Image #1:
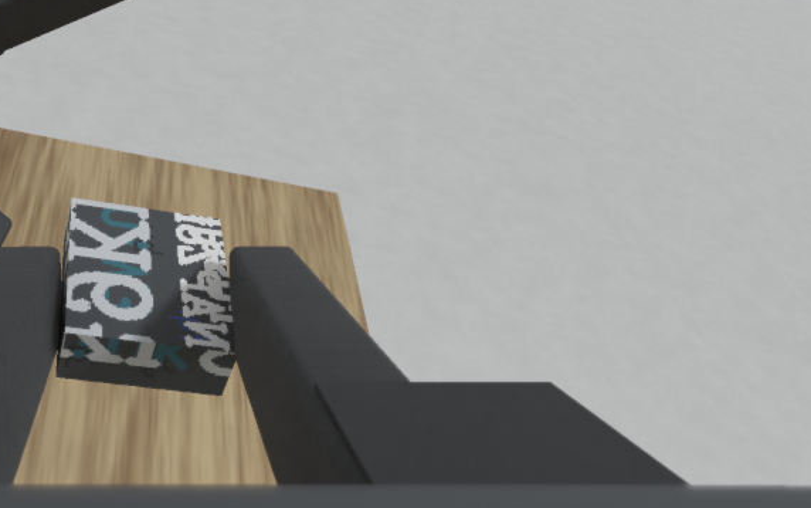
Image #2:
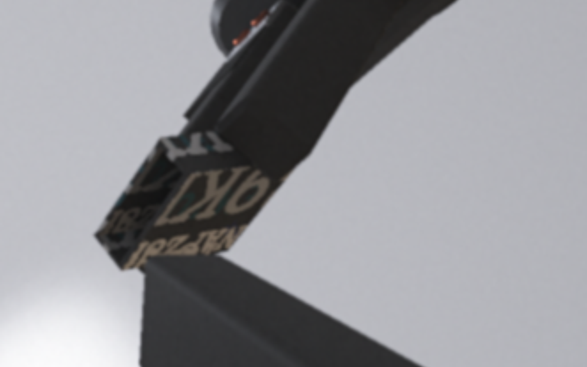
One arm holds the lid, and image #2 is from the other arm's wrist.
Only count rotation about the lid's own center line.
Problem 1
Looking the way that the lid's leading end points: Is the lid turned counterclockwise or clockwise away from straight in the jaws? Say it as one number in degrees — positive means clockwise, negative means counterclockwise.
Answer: 12
